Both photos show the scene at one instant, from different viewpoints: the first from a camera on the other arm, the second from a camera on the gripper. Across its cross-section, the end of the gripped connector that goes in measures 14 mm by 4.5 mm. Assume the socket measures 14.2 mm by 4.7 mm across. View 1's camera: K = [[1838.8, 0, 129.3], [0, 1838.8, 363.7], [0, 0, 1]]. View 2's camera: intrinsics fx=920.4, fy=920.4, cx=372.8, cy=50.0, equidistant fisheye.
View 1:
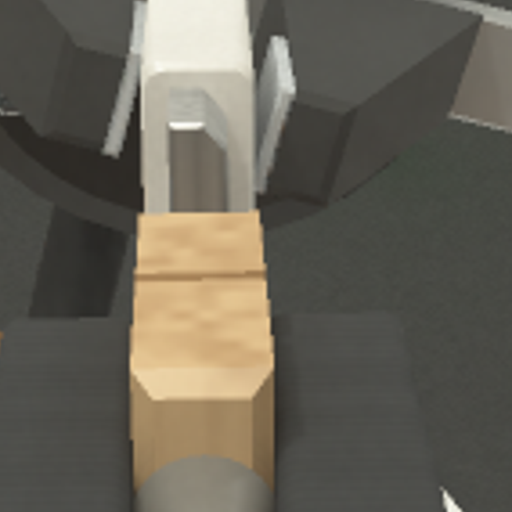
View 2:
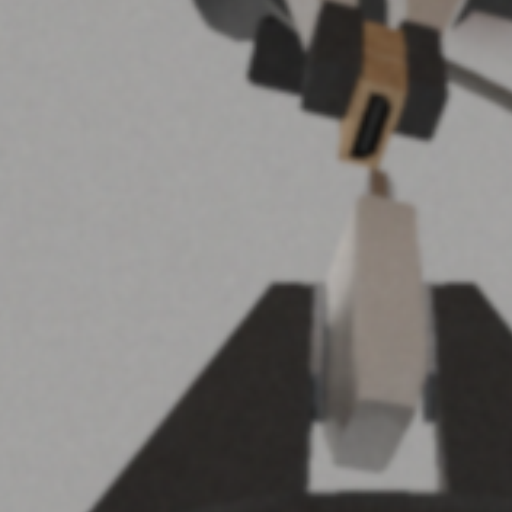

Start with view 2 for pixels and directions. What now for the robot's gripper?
It's lined up and straight, so guide it straight in.
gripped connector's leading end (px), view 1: (199, 211)
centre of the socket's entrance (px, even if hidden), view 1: (201, 332)
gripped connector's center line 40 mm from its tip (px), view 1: (197, 59)
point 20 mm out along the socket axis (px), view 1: (199, 220)
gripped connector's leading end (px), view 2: (371, 205)
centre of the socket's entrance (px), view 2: (371, 128)
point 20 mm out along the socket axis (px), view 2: (371, 198)
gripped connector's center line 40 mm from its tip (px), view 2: (372, 409)
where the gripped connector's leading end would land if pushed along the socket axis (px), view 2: (371, 128)
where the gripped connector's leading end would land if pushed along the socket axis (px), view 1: (201, 332)
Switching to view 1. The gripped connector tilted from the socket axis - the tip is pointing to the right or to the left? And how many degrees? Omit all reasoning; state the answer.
0 degrees
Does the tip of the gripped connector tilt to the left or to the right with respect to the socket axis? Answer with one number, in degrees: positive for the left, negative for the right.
0
